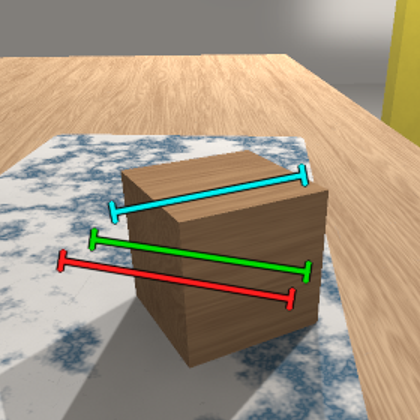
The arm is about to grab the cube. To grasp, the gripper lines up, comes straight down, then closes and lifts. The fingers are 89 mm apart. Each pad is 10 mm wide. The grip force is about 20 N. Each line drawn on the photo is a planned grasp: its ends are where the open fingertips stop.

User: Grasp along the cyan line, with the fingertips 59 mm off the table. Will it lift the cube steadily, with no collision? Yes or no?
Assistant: Yes
